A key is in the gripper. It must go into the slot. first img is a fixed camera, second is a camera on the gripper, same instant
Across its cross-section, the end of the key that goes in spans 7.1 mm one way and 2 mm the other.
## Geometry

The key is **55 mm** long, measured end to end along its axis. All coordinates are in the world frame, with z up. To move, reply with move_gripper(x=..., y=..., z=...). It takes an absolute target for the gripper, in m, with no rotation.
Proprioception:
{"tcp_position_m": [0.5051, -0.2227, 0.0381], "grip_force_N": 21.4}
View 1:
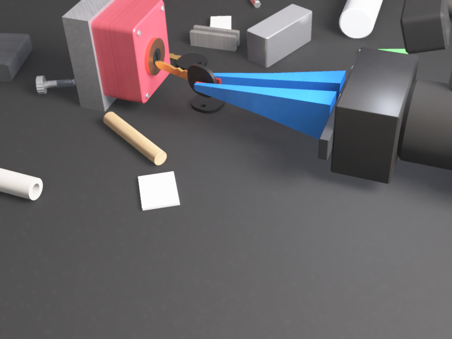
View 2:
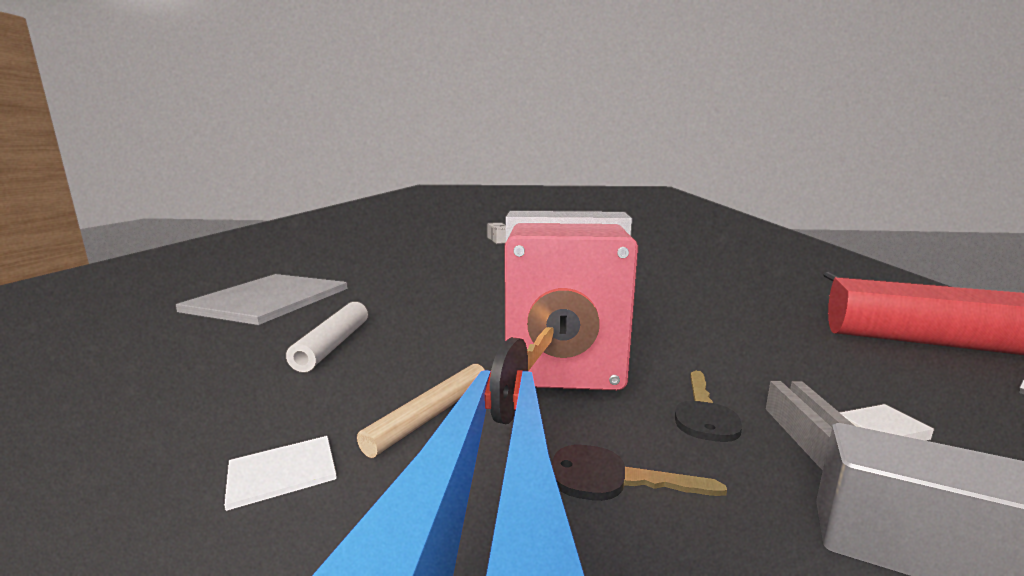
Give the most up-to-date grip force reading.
21.4 N
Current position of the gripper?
[0.5051, -0.2227, 0.0381]
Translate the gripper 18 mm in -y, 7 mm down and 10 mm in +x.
move_gripper(x=0.5151, y=-0.2407, z=0.0311)
